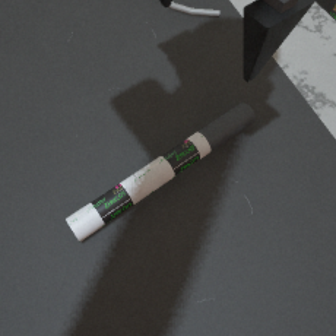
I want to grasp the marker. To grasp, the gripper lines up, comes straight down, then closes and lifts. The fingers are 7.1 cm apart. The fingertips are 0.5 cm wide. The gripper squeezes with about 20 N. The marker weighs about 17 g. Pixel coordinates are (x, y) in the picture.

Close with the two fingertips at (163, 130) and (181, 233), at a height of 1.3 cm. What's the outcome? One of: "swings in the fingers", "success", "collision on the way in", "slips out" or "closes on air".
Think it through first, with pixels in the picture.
Way in: clear.
The fingers overlap it by 0.3 cm from their tips.
They meet a corner or a slope.
That's too steep for friction to hold.
Answer: slips out
